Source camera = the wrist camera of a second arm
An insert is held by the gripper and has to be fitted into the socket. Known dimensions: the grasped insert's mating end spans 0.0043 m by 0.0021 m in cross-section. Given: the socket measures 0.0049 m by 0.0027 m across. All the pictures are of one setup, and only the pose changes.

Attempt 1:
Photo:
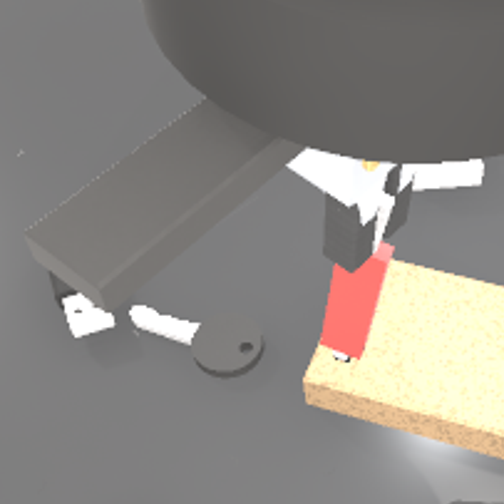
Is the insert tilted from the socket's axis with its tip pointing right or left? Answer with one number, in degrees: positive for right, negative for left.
-9
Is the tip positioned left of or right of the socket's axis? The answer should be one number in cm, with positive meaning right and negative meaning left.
-0.06
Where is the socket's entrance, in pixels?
(342, 357)

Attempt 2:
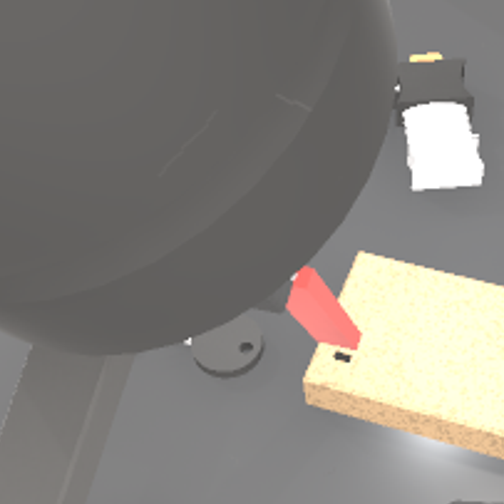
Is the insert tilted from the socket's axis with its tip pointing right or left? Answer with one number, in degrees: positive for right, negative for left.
14
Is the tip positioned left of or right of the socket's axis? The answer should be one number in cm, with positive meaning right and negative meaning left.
0.10
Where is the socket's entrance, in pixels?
(342, 357)

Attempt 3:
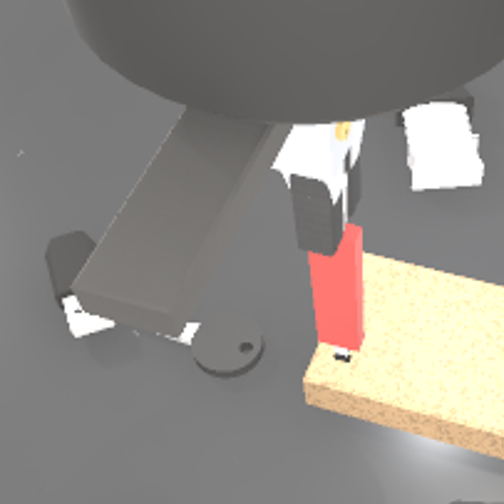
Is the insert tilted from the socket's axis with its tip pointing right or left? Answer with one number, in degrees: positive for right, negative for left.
0
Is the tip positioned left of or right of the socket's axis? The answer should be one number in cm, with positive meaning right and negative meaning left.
0.00
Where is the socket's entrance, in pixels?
(342, 357)

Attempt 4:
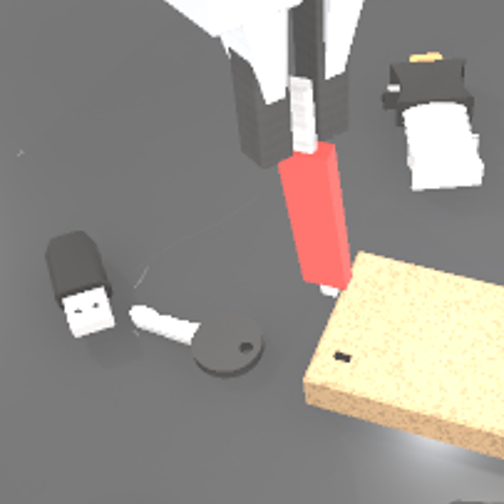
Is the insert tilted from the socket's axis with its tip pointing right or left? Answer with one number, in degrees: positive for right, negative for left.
3
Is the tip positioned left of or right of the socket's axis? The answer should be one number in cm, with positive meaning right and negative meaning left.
-0.19
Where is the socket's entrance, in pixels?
(342, 357)

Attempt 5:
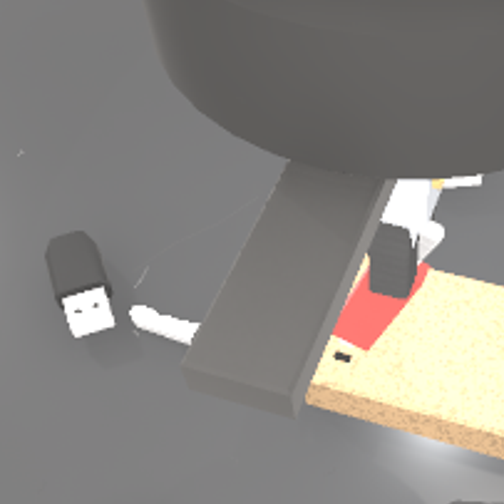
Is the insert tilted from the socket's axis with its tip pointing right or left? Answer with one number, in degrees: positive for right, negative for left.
-16
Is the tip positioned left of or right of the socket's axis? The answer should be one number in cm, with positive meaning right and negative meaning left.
0.10
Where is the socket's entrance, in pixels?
(342, 357)

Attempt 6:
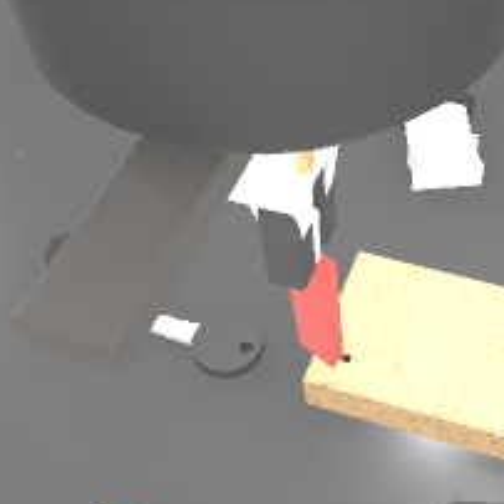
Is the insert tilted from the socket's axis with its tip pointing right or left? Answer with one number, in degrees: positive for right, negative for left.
1
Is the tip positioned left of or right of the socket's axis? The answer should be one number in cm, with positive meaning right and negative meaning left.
-0.52
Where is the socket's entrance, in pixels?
(342, 357)

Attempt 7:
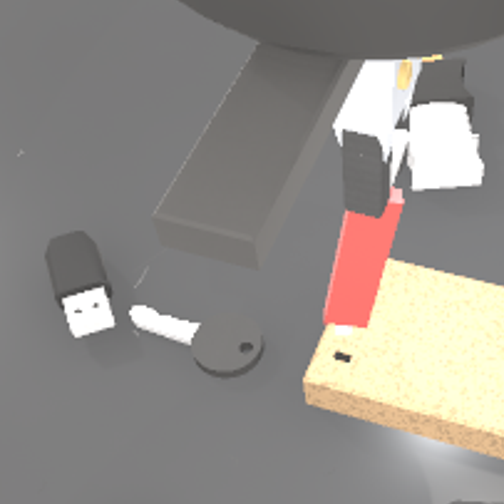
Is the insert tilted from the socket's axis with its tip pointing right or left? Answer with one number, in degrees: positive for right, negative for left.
-12
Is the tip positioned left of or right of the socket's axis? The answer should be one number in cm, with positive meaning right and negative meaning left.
0.03
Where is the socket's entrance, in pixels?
(342, 357)
